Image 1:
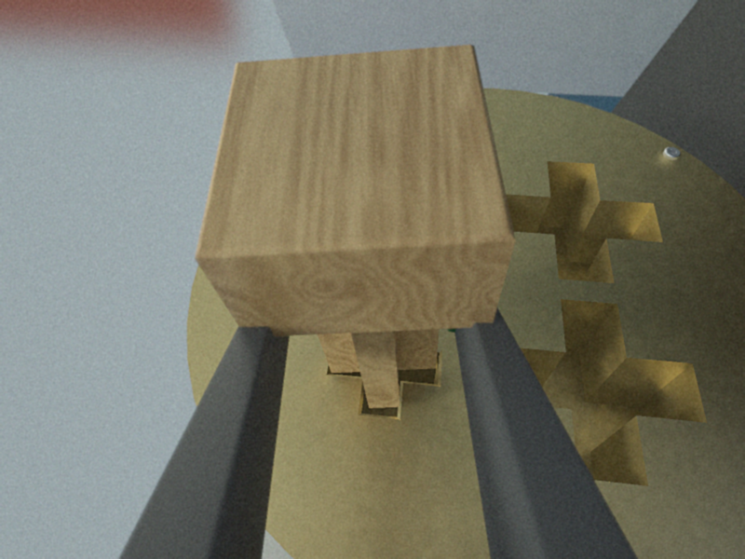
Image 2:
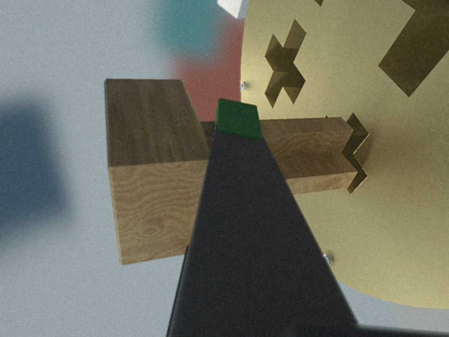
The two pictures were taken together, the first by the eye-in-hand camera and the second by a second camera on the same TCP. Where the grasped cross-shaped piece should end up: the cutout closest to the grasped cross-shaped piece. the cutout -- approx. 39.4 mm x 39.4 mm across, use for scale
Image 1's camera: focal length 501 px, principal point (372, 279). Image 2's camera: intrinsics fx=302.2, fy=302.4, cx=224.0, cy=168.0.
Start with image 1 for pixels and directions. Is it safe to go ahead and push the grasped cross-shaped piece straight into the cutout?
No. Swing the grasped cross-shaped piece's rear end 2° right, pivoting on its tip. Twist it 8° clockwise, as seen from its rear end. Then slide it straight in.
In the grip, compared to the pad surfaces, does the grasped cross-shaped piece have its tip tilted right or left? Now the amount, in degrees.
Right, 4°
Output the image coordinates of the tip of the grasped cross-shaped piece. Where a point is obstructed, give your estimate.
(382, 356)
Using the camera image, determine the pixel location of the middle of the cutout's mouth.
(385, 362)
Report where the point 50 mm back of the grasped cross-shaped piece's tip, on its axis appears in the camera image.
(373, 284)
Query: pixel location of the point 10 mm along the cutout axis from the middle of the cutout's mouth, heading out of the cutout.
(384, 350)
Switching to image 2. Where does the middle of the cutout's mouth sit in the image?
(338, 153)
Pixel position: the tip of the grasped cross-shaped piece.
(331, 154)
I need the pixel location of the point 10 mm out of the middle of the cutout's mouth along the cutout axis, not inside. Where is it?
(321, 153)
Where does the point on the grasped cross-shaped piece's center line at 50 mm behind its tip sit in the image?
(239, 161)
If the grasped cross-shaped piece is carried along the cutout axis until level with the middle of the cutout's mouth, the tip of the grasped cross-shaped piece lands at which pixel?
(337, 153)
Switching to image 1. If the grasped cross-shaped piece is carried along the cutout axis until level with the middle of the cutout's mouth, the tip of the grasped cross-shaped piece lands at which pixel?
(383, 360)
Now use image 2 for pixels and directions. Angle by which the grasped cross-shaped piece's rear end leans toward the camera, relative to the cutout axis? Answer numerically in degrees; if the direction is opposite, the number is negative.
-1
